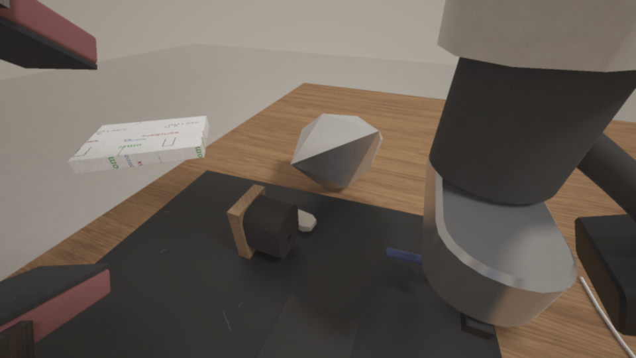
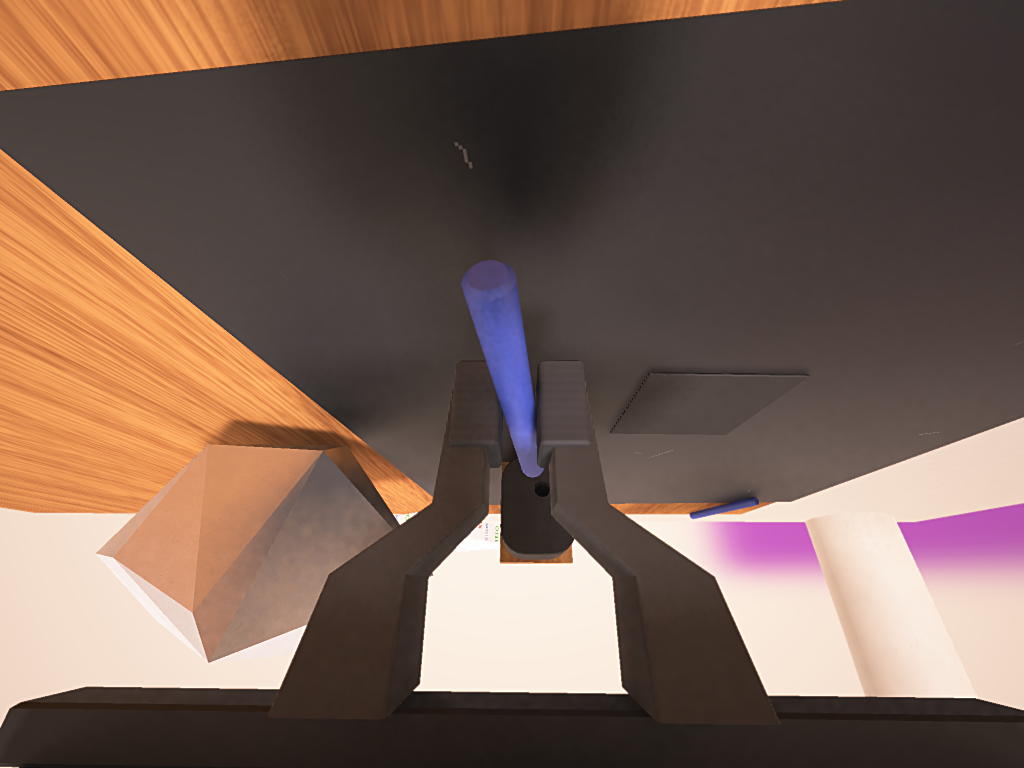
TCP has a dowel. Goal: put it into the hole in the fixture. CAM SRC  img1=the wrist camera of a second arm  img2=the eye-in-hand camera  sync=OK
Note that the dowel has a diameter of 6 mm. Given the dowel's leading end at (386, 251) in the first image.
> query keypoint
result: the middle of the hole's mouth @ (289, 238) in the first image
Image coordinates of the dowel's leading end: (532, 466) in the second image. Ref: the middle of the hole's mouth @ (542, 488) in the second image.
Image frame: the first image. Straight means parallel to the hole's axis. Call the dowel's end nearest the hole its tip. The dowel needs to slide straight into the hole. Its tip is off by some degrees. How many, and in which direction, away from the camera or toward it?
4 degrees, toward the camera.
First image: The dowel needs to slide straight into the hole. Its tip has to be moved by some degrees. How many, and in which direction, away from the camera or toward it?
4 degrees, away from the camera.
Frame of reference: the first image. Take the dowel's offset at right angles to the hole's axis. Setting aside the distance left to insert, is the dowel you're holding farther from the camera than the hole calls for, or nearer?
Nearer
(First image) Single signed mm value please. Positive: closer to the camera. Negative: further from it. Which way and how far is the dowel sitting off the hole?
5
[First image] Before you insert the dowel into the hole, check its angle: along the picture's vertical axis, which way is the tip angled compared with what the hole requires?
Down
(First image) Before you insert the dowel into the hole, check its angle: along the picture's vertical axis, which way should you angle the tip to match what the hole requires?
Up
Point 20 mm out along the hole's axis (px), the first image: (312, 246)
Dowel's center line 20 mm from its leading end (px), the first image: (416, 258)
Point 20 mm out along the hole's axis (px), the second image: (544, 477)
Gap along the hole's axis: 73 mm
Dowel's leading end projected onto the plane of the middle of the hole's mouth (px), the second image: (527, 514)
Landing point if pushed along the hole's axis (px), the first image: (292, 222)
